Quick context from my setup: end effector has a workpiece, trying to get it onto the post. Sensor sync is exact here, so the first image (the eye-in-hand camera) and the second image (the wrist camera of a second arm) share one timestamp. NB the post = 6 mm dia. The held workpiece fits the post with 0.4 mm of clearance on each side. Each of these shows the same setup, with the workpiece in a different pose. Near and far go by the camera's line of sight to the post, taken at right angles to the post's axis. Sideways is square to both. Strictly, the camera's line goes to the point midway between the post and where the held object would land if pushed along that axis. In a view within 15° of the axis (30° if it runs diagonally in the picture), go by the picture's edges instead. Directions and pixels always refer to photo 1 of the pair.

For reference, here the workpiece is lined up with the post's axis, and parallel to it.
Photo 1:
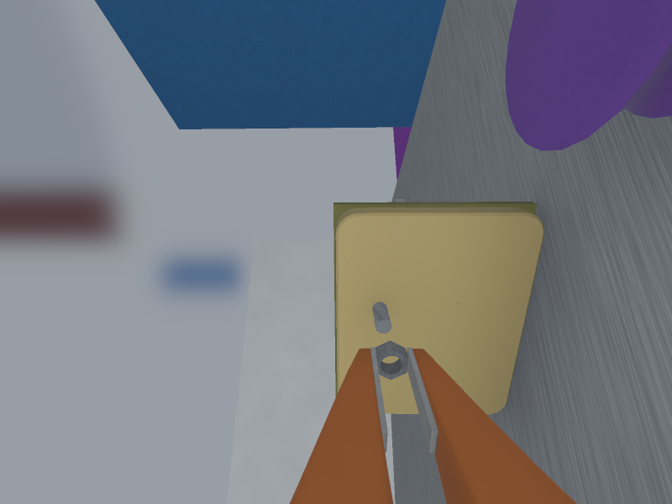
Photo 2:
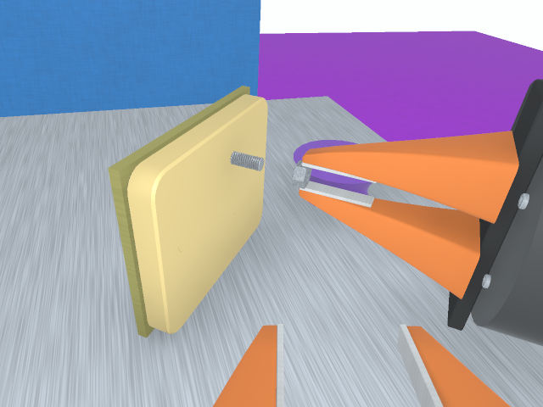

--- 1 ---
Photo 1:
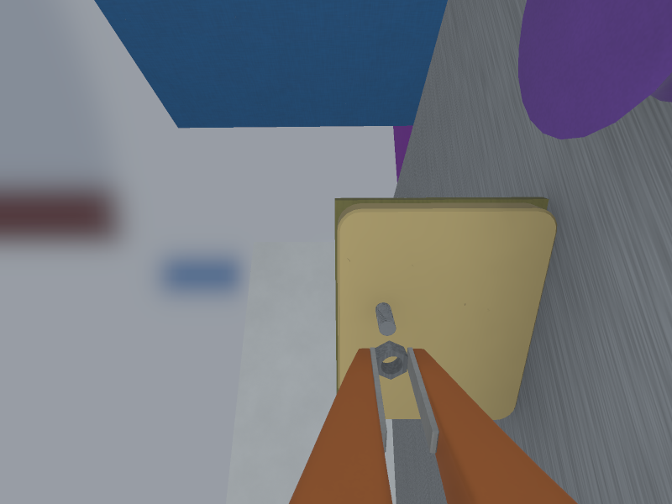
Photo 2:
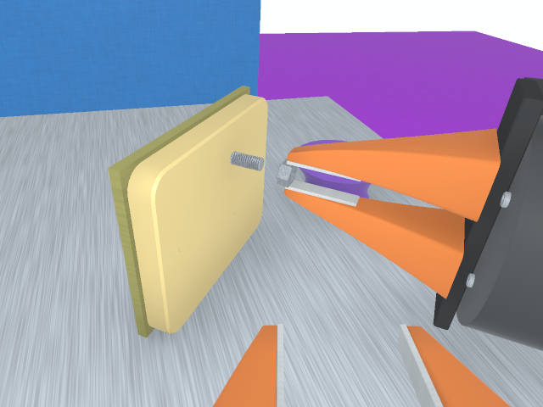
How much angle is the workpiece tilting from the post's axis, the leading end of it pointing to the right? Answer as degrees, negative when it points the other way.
-6
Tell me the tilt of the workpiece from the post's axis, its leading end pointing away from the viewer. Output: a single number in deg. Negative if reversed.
-3

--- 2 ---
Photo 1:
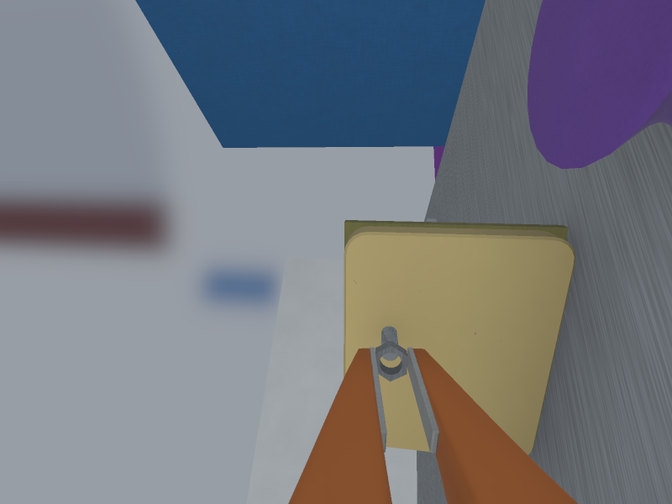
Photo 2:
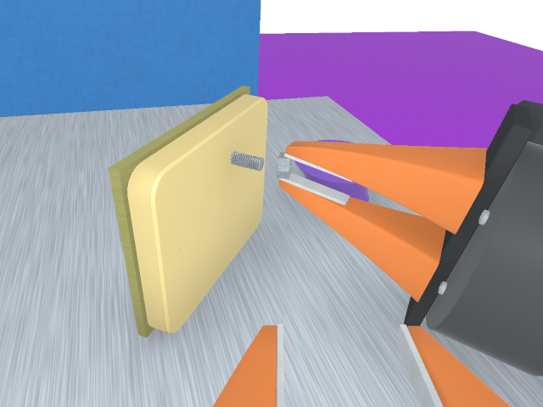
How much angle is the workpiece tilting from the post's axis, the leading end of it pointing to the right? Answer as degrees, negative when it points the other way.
0
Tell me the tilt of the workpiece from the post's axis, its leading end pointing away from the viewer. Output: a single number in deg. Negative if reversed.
13

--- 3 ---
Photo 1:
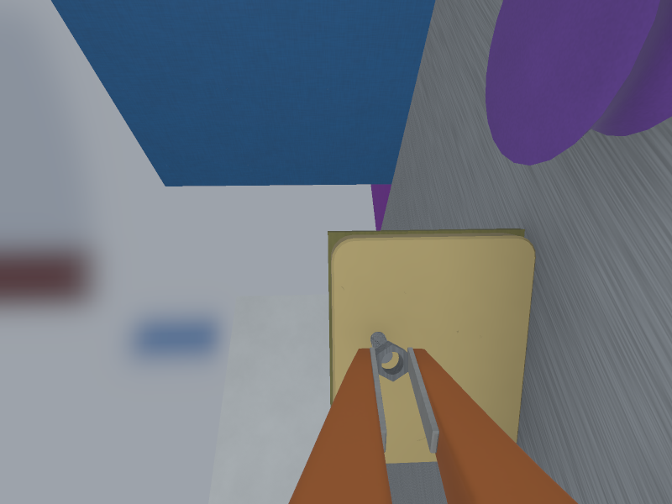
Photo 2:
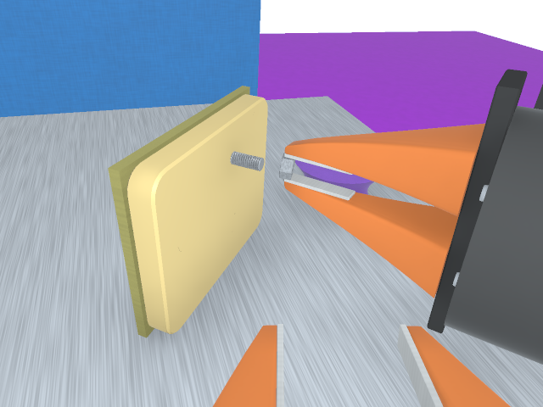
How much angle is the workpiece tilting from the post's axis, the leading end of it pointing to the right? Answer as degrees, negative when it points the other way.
-7
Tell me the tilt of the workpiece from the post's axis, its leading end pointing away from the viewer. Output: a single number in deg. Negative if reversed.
9
